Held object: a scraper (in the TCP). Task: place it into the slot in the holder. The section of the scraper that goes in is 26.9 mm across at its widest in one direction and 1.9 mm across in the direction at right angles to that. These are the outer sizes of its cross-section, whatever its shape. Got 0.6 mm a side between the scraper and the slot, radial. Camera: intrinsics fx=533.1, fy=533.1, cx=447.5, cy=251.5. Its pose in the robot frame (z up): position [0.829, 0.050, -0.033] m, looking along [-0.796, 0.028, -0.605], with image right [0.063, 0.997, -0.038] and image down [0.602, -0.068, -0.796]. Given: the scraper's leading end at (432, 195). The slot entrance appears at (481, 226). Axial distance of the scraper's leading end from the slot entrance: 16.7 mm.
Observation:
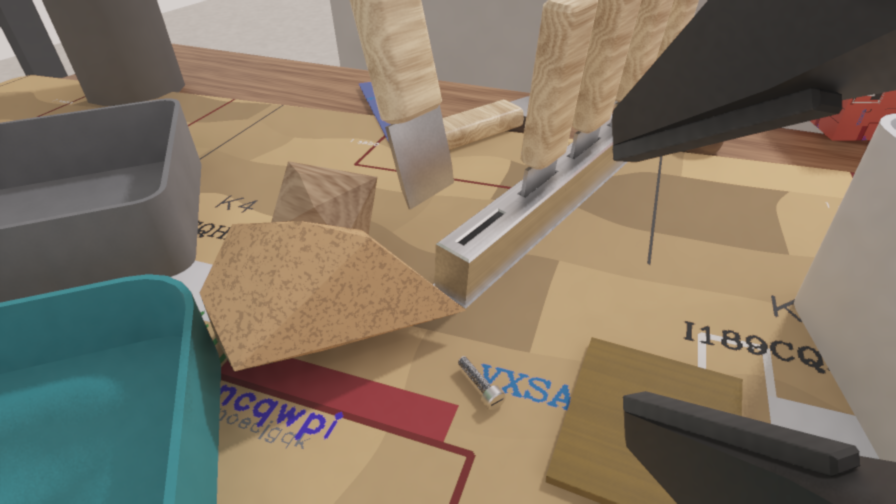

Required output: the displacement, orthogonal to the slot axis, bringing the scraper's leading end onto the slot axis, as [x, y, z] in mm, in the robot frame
[-2.1, 20.5, -1.4]

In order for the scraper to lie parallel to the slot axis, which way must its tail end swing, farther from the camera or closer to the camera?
Closer

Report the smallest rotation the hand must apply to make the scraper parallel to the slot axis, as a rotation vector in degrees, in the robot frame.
[-13, 15, 0]

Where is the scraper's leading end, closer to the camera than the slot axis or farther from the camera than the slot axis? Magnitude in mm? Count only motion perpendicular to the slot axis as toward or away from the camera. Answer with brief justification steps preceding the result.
Tip at (432, 195), slot at (481, 226)
Gap along the axis ≈ 16.7 mm
Pushed straight in, it lands at (431, 229)
Its miss has a component of 6.9 px closer to the camera
Scale that way ≈ 1.53 px/mm
Offset = 6.9 / 1.53 = 4.5 mm
Answer: 4.5 mm closer

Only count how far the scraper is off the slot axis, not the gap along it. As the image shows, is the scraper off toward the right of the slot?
No

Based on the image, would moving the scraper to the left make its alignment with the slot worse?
Yes

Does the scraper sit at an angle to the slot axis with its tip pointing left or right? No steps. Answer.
Right

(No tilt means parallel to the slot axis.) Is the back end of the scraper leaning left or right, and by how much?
Left, 15°

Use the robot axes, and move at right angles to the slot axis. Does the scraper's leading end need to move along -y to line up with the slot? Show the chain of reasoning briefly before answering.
Move right ≈ 20.2 mm, along [0.11, 0.99, -0.08]
Move farther from the camera ≈ 4.5 mm, along [-0.99, 0.12, 0.06]
y: 20.2 × 0.99 + 4.5 × 0.12 = 20.5 mm
Answer: No
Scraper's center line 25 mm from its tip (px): (417, 132)
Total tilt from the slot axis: 20°
